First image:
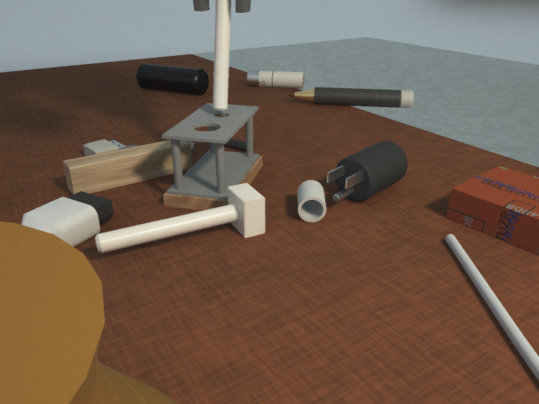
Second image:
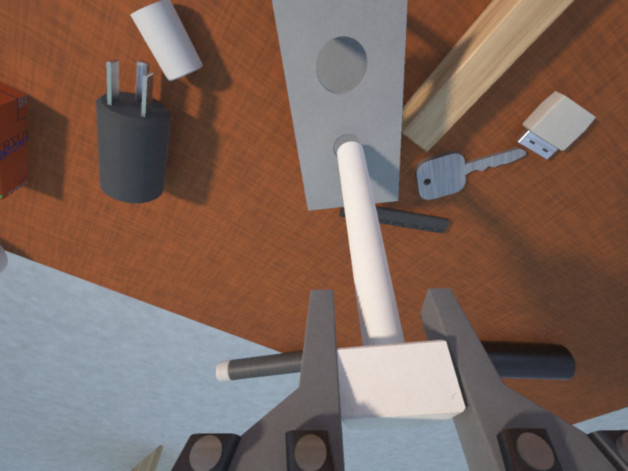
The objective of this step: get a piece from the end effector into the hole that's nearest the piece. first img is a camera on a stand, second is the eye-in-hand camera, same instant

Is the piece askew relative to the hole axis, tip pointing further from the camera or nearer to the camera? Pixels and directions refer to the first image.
Nearer
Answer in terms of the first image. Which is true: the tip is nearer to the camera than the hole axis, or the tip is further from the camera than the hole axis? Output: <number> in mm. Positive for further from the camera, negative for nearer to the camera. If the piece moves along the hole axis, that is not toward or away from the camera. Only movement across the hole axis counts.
0
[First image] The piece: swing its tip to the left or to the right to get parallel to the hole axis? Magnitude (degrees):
Right, 4°
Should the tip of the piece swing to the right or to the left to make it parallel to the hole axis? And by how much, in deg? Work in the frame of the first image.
Right, 4°
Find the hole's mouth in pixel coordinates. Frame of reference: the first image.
(221,114)
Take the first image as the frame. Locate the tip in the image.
(220,110)
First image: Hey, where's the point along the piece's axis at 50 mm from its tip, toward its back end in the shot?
(222,27)
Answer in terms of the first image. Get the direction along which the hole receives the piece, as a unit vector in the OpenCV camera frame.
[0.00, 0.90, 0.44]
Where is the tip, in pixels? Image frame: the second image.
(349,150)
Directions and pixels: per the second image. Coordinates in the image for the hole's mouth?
(347,147)
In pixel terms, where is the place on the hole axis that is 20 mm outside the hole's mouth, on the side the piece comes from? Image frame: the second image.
(352,174)
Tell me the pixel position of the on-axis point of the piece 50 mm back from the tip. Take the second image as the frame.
(371,272)
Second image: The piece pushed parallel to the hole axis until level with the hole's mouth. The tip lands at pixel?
(349,146)
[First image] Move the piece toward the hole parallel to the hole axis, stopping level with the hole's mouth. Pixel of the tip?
(220,114)
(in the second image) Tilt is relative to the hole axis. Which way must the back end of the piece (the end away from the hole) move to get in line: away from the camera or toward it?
Toward it
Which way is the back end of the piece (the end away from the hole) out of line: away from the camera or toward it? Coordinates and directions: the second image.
Away from the camera
